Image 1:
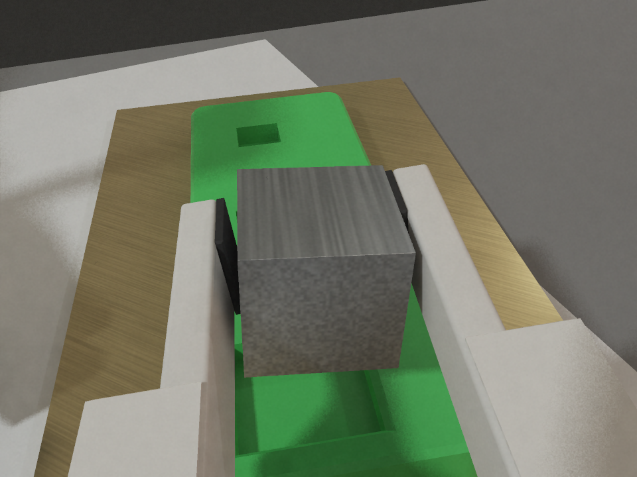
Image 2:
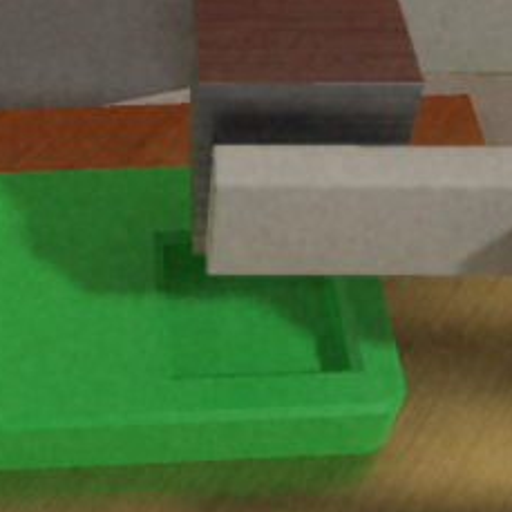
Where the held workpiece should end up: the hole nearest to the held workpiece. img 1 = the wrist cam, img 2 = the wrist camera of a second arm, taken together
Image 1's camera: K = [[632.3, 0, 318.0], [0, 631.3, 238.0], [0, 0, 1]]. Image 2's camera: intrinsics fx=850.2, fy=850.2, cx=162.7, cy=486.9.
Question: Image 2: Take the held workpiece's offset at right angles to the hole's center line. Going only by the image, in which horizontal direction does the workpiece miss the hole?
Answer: Rightward
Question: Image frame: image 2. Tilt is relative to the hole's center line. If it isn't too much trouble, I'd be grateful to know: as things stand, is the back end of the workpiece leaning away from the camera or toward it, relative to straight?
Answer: Away
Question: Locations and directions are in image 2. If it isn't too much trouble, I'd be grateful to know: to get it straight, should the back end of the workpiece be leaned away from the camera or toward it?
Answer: Toward
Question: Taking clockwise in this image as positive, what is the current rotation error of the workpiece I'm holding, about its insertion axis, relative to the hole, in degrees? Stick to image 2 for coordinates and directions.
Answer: +2.9°
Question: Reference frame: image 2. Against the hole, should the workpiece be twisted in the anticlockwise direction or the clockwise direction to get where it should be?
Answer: anticlockwise
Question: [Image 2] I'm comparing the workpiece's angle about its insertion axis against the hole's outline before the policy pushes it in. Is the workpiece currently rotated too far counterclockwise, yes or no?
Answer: No.
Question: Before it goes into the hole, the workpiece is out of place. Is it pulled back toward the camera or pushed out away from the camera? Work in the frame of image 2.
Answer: Pushed out
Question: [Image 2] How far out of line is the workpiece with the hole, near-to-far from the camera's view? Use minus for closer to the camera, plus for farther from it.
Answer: +4.8 mm
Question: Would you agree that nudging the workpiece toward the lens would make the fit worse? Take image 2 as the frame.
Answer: No
